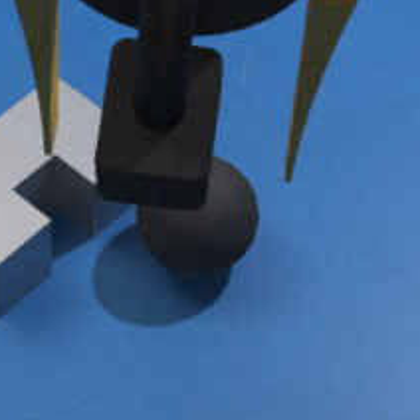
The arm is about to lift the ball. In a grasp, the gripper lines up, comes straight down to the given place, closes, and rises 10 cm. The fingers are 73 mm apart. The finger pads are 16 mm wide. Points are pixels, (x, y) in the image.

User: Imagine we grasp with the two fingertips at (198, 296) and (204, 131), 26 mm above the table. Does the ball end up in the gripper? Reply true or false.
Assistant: true
